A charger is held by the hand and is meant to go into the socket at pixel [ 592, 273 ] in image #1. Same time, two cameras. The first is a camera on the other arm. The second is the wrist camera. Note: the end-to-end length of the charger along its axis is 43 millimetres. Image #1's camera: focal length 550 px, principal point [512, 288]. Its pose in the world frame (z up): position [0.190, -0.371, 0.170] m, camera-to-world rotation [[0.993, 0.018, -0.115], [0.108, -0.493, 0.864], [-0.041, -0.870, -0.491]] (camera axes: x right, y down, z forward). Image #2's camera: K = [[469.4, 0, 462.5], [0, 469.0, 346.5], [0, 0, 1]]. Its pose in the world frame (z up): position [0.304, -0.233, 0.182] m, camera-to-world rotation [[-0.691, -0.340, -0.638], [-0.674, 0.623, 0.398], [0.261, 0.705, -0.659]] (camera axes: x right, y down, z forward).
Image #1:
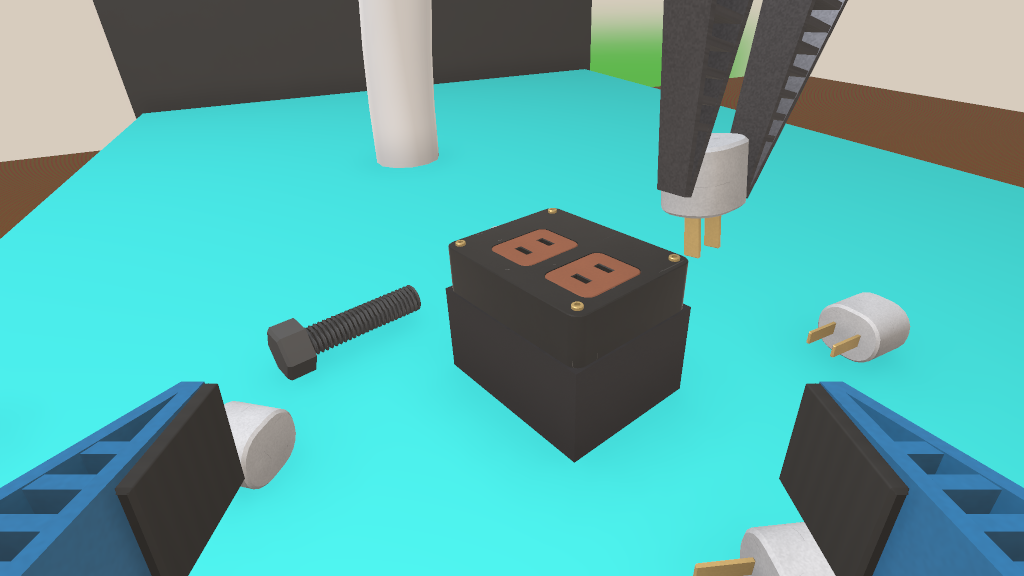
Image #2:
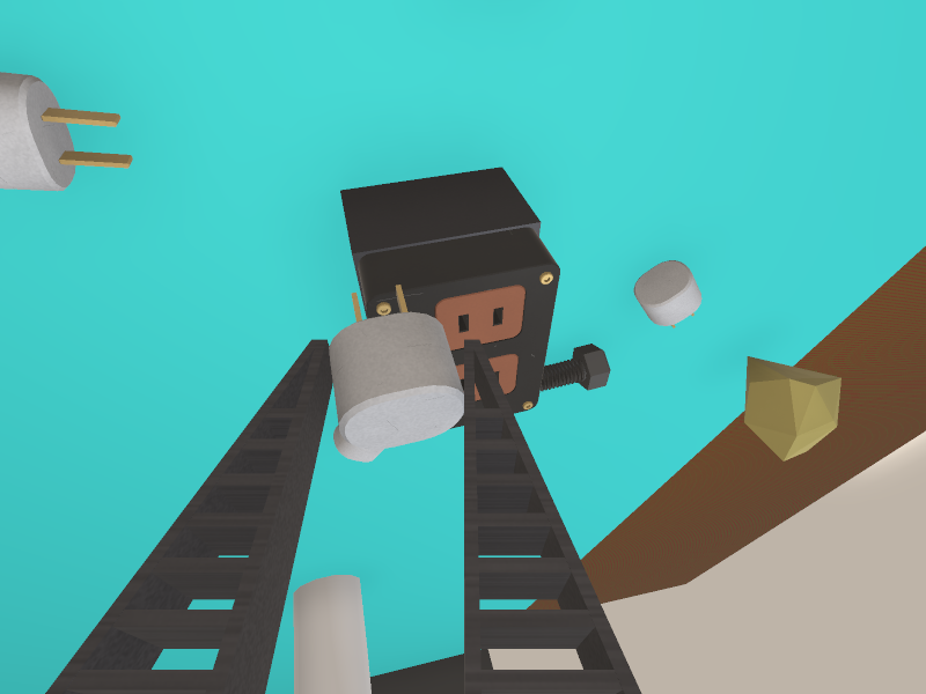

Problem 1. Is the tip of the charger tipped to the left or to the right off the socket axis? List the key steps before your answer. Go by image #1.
Tip at [702, 251]
30 mm back along its center line: [703, 175]
If it were straight, that would be at [713, 176]
The difference has a component of 9.1 px to the left
At about 2.88 px/mm, that's 9.1 / 2.88 = 3.2 mm
Its rear end leans asin(3.2 / 30) = 6° that way, so its tip points to the right
=> right
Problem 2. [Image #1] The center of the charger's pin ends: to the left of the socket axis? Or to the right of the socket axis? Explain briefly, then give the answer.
Tip at [702, 251], socket at [592, 273]
Gap along the axis ≈ 7.0 mm
Pushed straight in, it lands at [700, 267]
Its miss has a component of 106.4 px to the right
Scale that way ≈ 2.6 px/mm
Offset = 106.4 / 2.6 = 40.9 mm
=> right
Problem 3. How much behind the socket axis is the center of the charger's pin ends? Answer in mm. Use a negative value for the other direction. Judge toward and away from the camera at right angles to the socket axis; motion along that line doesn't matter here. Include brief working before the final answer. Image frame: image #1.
Image #1: tip at [702, 251], socket at [592, 273]
Image #2: tip at [377, 295], socket at [480, 320]
Let g be the gap along the axis, d the offset away from image #1's camera, and s the offset to the right in image #1
s ≈ 40.9 mm
In image #1 it looks 9.7 mm out along the axis: 0.88 g + 0.47 d - 0.05 s = 9.7
In image #2 it looks -25.0 mm across the axis (right is positive): -0.94 d - 0.34 s = -25.0
Solving: g = 7.0 mm, d = 11.8 mm
=> 11.8
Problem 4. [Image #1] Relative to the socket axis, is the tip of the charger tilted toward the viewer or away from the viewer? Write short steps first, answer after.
If it were straight, the charger would be seen about 65° from end-on
It's seen about 69° from end-on
Its rear end leans 69 - 65 = 4° away from the viewer, so its tip points toward the viewer
=> toward
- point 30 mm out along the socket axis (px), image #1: [595, 201]
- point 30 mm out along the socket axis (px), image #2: [508, 384]
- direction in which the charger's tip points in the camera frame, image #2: [-0.26, -0.79, 0.56]
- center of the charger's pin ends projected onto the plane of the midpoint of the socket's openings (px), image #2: [373, 280]
